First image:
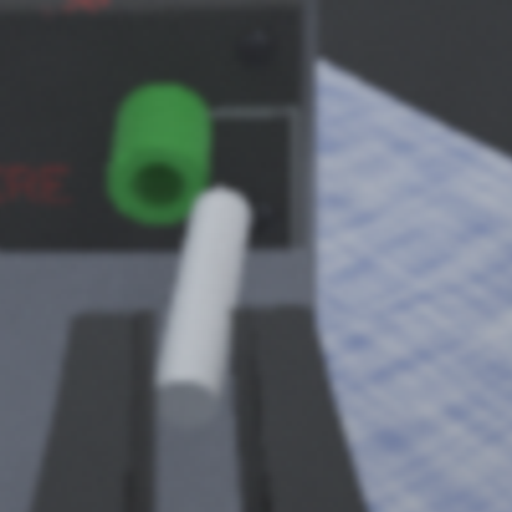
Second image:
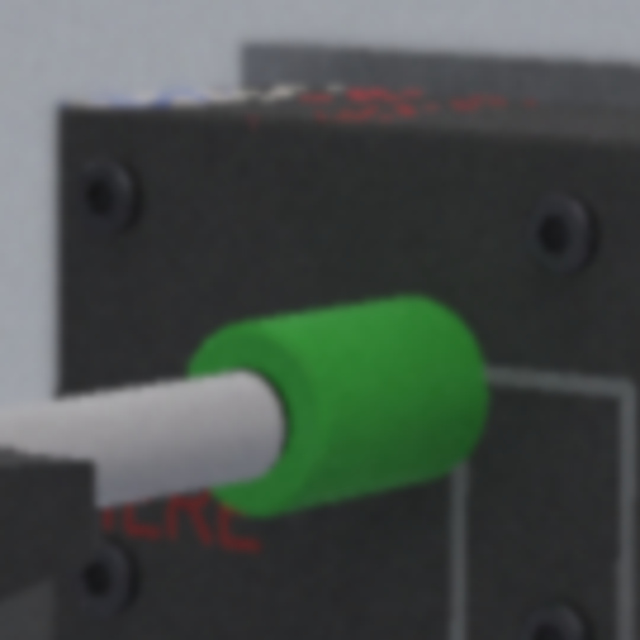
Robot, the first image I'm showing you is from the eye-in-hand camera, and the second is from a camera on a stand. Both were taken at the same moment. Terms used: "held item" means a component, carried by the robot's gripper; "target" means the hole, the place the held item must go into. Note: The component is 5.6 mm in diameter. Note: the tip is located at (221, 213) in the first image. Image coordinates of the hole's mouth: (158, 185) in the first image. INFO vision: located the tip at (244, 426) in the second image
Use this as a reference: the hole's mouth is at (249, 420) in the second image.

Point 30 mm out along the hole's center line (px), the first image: (143, 343)
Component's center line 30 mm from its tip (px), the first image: (188, 386)
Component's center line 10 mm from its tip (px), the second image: (101, 450)
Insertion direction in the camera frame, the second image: [0.49, -0.02, 0.87]
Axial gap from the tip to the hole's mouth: 8.5 mm
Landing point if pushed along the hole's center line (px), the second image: (346, 406)
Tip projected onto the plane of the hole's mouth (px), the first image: (221, 173)
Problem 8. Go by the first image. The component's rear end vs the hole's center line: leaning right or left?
Left
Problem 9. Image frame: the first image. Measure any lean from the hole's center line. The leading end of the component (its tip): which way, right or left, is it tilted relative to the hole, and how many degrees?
Right, 5°
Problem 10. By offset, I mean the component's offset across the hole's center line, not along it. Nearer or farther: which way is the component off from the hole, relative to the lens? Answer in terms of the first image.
Nearer
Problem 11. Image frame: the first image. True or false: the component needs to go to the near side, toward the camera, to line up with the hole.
False
